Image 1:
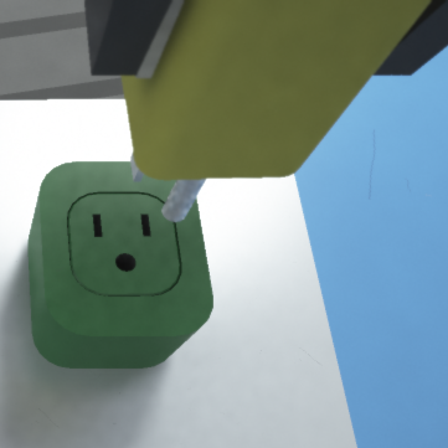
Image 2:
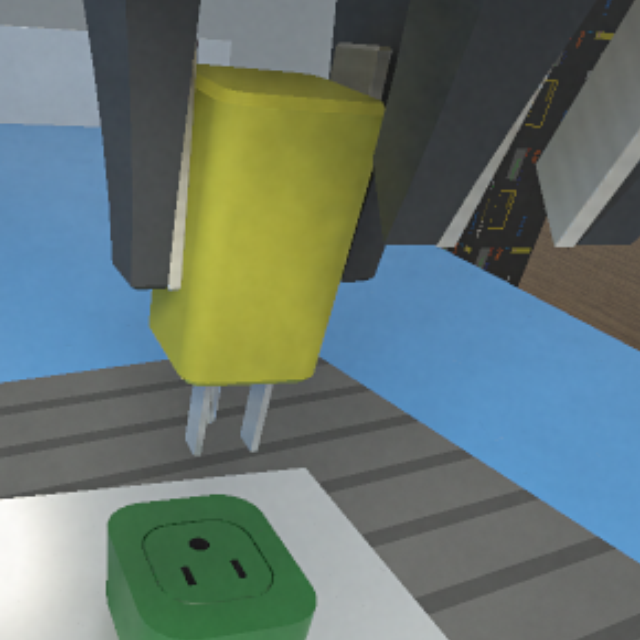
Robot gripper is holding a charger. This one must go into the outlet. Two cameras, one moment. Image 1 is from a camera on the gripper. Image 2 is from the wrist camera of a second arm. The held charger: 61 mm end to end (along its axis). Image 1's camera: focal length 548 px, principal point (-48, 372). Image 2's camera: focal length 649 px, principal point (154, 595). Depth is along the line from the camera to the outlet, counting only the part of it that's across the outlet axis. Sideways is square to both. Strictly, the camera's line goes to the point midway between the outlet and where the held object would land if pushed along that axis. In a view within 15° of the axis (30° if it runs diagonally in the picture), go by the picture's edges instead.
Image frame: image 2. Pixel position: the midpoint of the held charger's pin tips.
(212, 433)

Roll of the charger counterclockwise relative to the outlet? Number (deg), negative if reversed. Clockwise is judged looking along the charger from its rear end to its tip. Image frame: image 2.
0

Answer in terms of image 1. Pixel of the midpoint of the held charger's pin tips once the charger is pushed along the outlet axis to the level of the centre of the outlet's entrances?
(125, 263)

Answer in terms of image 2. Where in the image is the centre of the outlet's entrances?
(206, 558)

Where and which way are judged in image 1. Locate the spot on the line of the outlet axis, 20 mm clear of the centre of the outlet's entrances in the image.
(149, 194)

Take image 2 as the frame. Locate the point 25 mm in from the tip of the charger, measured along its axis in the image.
(233, 319)

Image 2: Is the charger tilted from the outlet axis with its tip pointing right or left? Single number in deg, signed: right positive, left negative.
-3

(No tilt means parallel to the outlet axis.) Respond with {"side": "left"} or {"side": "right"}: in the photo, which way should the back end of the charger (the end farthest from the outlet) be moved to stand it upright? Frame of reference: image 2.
{"side": "left"}

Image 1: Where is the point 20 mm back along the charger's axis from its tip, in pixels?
(208, 110)

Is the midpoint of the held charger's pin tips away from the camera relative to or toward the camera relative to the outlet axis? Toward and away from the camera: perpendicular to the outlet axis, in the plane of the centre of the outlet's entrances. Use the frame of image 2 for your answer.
Away

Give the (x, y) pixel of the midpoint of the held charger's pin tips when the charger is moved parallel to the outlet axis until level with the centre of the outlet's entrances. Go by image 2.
(198, 543)

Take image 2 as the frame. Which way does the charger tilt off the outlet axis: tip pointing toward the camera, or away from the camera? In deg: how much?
Away, 2 degrees

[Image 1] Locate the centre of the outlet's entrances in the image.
(123, 242)

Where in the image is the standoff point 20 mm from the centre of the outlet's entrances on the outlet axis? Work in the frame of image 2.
(216, 488)

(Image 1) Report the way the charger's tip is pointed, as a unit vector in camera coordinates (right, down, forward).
[0.03, 0.37, 0.93]

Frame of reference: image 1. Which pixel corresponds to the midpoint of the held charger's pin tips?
(169, 189)

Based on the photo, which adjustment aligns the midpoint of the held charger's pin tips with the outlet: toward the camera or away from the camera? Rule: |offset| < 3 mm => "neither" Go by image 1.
Away

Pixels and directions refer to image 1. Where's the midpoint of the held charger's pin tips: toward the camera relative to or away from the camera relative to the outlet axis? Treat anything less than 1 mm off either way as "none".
Toward
